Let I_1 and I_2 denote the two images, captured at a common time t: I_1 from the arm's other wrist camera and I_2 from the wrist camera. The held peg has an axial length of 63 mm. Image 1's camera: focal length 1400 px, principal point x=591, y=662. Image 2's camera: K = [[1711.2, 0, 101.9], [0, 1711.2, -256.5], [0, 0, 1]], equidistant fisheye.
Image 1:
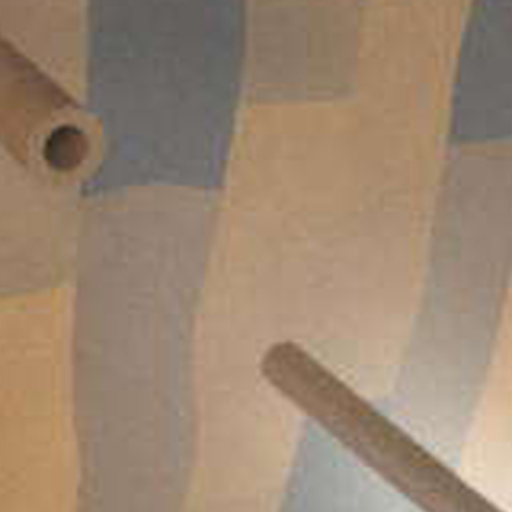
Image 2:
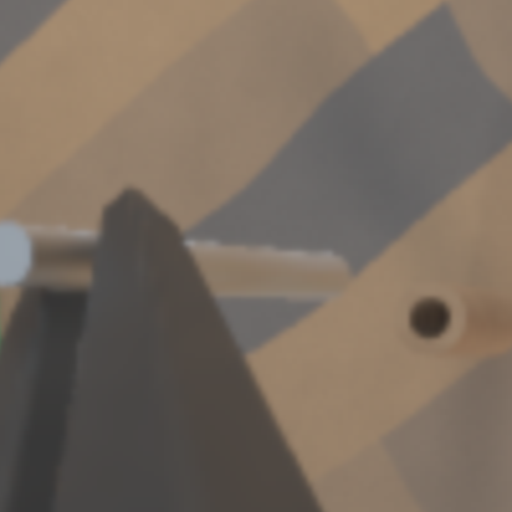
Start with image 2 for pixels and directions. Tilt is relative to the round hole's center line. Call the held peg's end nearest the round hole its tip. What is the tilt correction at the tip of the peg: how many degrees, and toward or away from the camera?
2° away from the camera
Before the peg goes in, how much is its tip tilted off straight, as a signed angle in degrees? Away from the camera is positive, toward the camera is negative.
-2°
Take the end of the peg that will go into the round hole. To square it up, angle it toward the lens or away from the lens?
Away from the lens
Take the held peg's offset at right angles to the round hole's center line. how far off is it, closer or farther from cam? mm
closer, 2 mm
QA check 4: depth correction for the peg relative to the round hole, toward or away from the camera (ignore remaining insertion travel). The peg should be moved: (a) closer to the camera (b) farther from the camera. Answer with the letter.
b
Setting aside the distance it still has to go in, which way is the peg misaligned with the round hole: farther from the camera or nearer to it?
Nearer
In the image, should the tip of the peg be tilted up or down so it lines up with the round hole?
down
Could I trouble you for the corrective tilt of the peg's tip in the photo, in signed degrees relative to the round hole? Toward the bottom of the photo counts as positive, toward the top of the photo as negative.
+2°
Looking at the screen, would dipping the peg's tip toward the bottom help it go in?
Yes
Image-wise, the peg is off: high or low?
High
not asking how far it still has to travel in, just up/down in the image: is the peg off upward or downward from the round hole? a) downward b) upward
b
